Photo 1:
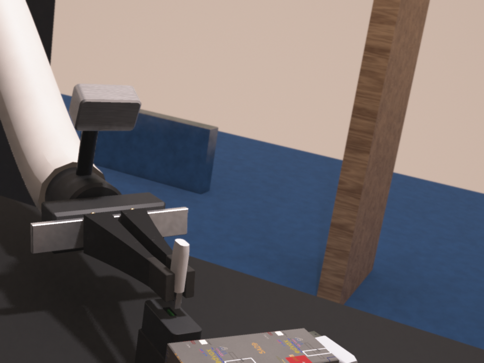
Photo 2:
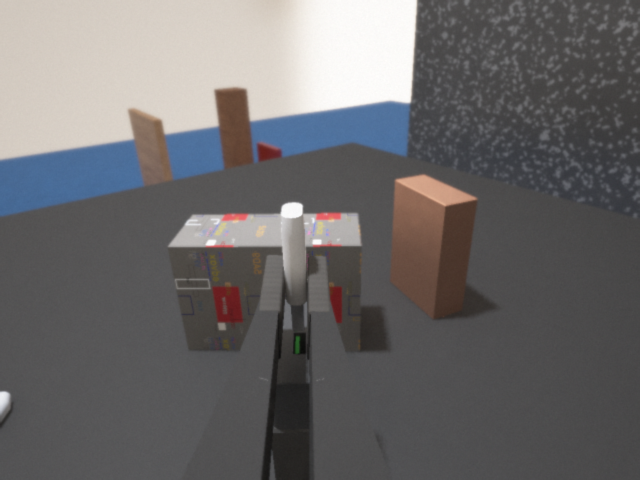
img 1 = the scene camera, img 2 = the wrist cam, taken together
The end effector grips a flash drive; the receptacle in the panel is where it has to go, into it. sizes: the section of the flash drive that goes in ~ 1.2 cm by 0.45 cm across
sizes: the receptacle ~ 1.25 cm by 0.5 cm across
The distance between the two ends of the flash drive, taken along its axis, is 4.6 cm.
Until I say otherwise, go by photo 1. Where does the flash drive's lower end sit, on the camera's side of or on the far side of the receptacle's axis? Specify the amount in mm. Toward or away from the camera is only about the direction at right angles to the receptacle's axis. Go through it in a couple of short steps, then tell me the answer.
Photo 1: tip at (173, 305), receptacle at (170, 311)
Photo 2: tip at (298, 321), receptacle at (299, 342)
Let g be the gap along the axis, d the offset away from photo 1's camera, and s the offset to the right in photo 1
s ≈ 2.0 mm
In photo 1 it looks 4.7 mm out along the axis: 0.9 g + 0.44 d = 4.7
In photo 2 it looks 7.9 mm out along the axis: 0.77 g - 0.54 d + 0.33 s = 7.9
Solving: g = 6.9 mm, d = -3.5 mm
So: camera's side, 3.5 mm

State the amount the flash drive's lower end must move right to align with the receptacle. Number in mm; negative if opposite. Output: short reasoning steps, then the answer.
Tip at (173, 305), receptacle at (170, 311)
Gap along the axis ≈ 6.9 mm
Pushed straight in, it lands at (172, 314)
Its miss has a component of 2.9 px right
Scale that way ≈ 1.46 px/mm
Offset = 2.9 / 1.46 = 2.0 mm
So: -2.0

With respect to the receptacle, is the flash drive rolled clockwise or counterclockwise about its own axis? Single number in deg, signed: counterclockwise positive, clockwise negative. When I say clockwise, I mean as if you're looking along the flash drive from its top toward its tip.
0

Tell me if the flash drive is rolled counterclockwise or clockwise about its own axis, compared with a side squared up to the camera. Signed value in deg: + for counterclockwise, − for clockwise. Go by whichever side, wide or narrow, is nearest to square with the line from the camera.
29
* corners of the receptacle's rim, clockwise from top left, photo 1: (163, 308), (169, 307), (177, 315), (170, 316)
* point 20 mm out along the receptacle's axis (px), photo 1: (173, 285)
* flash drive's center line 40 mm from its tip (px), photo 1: (181, 250)
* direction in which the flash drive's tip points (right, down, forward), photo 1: [-0.15, 0.96, 0.25]
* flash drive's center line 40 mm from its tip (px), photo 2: (293, 226)
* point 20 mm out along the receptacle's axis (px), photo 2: (296, 298)
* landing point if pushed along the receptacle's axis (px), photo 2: (299, 336)

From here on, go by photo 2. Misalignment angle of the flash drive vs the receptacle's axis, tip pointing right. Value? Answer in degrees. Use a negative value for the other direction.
0
